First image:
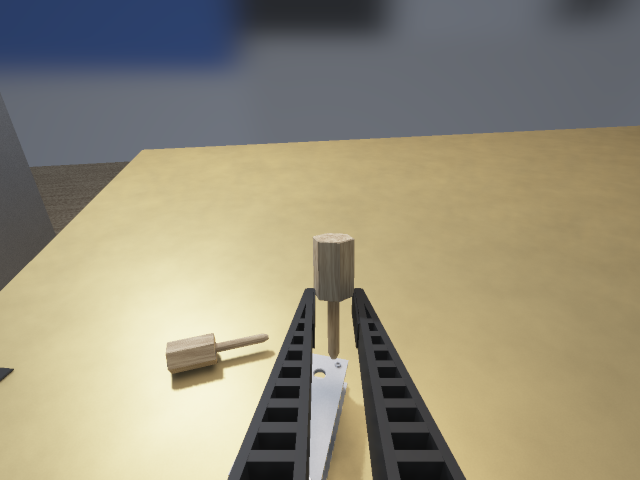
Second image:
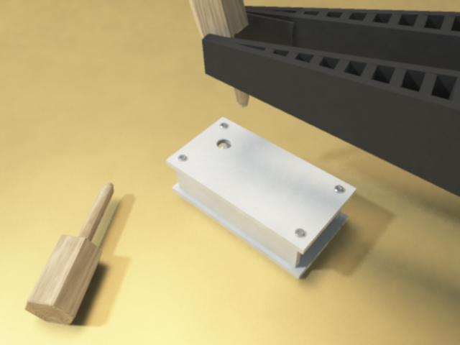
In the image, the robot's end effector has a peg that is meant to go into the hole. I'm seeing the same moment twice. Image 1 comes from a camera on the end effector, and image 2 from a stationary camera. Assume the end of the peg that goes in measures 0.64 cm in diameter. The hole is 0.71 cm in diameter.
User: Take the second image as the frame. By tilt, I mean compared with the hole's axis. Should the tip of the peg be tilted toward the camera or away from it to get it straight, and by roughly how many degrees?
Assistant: Away from the camera, 6°
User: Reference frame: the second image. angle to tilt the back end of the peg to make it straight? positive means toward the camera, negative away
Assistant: +6°
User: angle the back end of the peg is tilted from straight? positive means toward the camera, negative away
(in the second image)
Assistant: -6°
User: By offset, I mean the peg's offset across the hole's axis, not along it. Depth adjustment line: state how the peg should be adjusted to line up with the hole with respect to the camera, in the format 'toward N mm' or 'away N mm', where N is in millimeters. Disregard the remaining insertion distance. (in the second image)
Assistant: toward 3.2 mm
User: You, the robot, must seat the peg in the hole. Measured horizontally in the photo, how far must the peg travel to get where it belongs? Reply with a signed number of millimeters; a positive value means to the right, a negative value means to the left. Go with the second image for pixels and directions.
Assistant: -10.1 mm
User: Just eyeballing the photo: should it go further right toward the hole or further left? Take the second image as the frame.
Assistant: It should go further left.
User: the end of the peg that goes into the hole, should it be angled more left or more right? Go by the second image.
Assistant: left
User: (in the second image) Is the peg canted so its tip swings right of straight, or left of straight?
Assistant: Right
